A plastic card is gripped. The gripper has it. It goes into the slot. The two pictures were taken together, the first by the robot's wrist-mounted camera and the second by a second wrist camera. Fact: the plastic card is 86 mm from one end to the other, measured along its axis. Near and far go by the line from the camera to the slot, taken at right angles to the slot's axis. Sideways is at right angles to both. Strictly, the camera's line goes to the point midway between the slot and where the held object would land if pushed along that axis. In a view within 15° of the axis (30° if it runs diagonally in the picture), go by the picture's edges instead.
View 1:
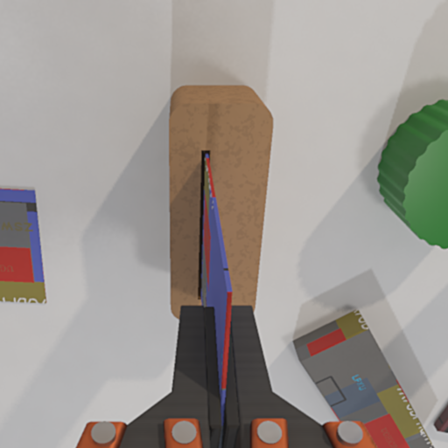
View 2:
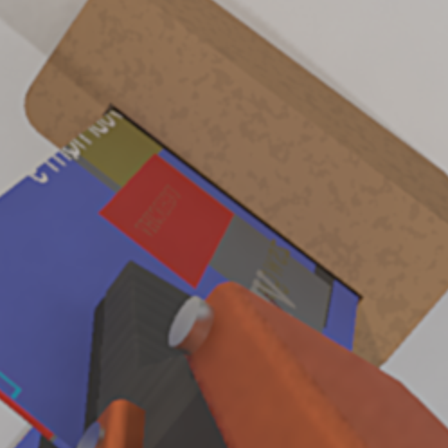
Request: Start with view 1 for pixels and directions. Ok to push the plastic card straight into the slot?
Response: Yes. It's lined up and straight, so slide it straight in.
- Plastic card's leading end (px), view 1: [204, 232]
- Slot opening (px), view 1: [203, 231]
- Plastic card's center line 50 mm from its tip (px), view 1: [212, 309]
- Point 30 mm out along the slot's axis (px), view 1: [207, 272]
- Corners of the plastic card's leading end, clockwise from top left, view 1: [205, 158], [208, 158], [203, 294], [201, 294]
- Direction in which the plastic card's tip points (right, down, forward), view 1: [0.00, -0.54, 0.84]
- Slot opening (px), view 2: [230, 204]
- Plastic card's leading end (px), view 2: [231, 203]
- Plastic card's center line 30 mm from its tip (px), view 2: [199, 263]
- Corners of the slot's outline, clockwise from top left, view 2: [110, 102], [364, 297], [354, 309], [101, 115]
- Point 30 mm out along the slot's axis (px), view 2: [197, 263]
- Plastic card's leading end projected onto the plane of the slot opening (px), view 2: [232, 203]
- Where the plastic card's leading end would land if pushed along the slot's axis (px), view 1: [204, 231]
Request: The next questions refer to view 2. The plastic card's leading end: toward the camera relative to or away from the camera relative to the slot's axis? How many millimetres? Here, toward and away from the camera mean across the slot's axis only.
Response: 0 mm
